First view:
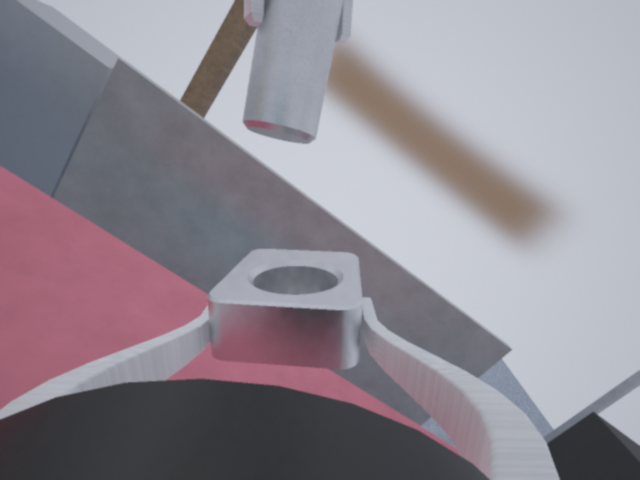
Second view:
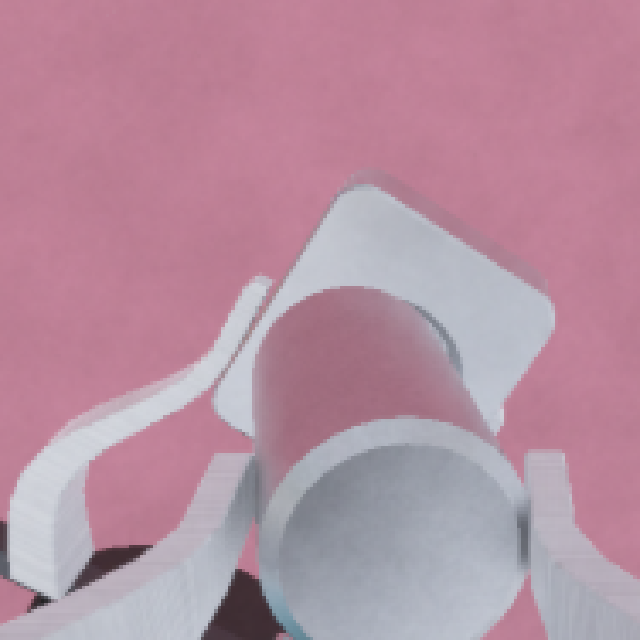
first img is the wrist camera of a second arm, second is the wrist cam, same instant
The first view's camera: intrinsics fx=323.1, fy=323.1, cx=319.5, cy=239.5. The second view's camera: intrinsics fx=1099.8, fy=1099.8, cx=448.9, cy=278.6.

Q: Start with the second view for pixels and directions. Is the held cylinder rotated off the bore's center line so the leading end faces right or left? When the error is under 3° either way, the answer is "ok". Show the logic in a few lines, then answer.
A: Leading end at [348, 375]
50 mm back along its center line: [392, 525]
If it were straight, that would be at [296, 528]
The difference has a component of 91.0 px right
At about 9.24 px/mm, that's 91.0 / 9.24 = 9.8 mm
Its tail end leans asin(9.8 / 50) = 11° that way, so its leading end points left
So: Left
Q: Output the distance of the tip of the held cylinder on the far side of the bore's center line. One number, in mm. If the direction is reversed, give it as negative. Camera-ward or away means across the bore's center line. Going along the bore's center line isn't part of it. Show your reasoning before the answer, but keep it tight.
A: The second view: leading end at [348, 375], bore at [373, 380]
The first view: leading end at [278, 136], bore at [296, 274]
Let g be the gap along the axis, d the offset away from the second view's camera, and s the offset to the right in the second view
s ≈ -4.5 mm
In the second view it looks 0.2 mm out along the axis: 0.35 g + 0.94 d + 0.03 s = 0.2
In the first view it looks 54.3 mm out along the axis: 0.93 g - 0.35 d + 0.04 s = 54.3
Solving: g = 51.5 mm, d = -18.8 mm
So: -18.8
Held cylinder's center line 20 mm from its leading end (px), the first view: [288, 82]
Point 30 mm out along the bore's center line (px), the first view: [296, 196]
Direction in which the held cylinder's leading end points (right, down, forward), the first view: [-0.20, 0.97, 0.15]
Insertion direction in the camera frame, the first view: [-0.02, 0.97, 0.25]
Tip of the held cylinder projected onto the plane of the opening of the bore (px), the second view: [377, 289]
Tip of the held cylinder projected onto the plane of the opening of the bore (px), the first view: [280, 260]
